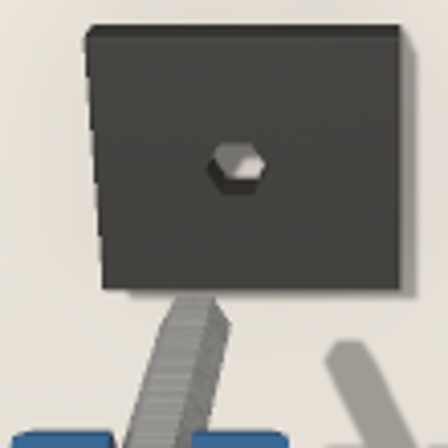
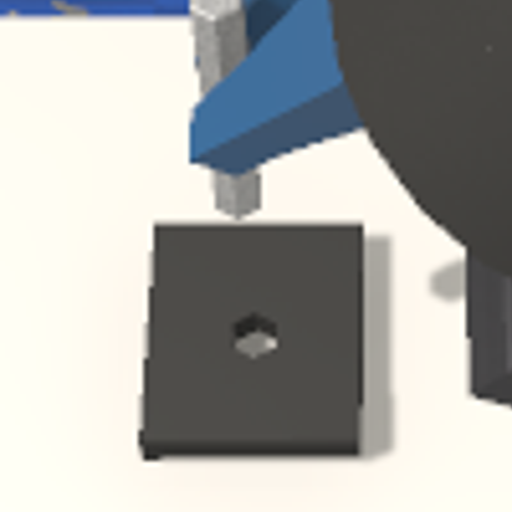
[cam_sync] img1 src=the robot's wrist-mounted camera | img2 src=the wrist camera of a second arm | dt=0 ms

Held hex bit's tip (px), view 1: [196, 322]
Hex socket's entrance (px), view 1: [236, 170]
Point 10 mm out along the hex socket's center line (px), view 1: [227, 206]
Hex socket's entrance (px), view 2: [254, 335]
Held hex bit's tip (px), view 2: [238, 199]
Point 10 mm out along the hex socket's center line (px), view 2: [250, 300]
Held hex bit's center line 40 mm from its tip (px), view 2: [217, 8]
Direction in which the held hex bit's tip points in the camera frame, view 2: [-0.02, 0.58, 0.81]
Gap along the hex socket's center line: 36.2 mm
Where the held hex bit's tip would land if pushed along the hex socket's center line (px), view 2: [253, 334]
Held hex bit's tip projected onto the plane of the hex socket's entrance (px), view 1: [236, 168]
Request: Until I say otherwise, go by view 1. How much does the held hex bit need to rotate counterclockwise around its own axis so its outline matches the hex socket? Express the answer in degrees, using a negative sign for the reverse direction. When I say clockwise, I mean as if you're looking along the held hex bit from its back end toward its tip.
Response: 0
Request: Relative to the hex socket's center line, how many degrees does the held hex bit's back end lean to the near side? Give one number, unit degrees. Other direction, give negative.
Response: 0
